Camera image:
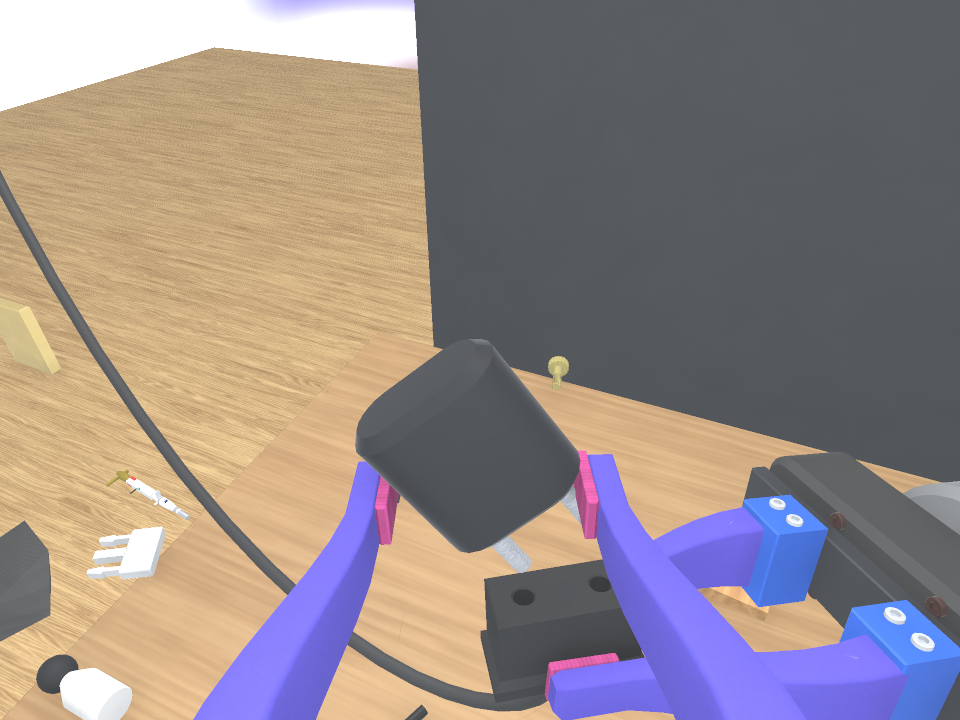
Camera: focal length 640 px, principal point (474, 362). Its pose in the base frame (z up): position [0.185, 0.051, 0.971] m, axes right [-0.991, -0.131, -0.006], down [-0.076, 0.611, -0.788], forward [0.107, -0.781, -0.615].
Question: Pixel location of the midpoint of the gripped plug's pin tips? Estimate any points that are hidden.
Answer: (557, 544)

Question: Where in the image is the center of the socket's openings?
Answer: (562, 589)

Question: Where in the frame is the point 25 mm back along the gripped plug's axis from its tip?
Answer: (496, 478)

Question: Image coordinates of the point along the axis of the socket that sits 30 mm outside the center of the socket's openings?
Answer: (563, 485)

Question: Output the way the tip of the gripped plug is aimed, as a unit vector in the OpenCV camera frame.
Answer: [0.58, 0.70, 0.42]

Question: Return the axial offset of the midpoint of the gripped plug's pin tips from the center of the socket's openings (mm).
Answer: 12

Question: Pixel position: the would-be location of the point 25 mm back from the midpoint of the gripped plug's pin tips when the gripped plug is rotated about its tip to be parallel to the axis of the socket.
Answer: (558, 453)

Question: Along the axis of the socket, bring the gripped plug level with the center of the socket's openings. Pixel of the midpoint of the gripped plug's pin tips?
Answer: (557, 584)

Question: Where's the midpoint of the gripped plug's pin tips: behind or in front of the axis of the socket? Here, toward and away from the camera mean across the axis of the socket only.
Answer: behind

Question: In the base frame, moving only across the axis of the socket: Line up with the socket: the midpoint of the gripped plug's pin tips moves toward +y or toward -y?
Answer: +y

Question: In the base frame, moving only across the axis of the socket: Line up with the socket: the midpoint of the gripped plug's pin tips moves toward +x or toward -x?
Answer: -x

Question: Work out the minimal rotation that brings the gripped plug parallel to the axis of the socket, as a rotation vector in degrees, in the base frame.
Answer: [10, -31, -8]

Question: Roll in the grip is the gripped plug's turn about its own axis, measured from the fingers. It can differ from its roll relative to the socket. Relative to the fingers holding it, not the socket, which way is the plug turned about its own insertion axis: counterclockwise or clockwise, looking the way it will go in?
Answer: Counterclockwise

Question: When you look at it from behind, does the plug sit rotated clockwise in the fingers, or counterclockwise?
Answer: counterclockwise

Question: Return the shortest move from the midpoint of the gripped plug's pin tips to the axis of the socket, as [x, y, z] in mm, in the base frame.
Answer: [-1.2, 1.3, 0.4]

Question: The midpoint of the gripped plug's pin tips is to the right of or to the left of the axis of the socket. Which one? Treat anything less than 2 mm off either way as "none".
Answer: none

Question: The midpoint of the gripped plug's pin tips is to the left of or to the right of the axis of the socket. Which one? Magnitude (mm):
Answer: 1 mm left

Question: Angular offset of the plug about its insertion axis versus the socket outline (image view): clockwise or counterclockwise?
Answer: clockwise

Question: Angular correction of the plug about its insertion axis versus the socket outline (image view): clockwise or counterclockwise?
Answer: counterclockwise

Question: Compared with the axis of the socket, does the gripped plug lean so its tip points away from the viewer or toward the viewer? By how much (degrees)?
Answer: 11 degrees away

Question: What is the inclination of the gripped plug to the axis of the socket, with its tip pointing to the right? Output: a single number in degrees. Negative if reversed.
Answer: 32

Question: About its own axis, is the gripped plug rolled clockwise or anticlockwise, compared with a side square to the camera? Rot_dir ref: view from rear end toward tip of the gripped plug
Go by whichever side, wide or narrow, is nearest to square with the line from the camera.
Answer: clockwise
